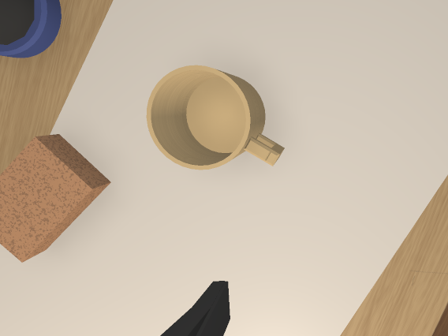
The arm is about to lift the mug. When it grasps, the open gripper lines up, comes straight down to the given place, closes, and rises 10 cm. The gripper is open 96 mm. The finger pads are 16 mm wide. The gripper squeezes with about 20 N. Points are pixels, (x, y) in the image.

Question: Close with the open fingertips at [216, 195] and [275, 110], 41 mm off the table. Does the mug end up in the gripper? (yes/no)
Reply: yes
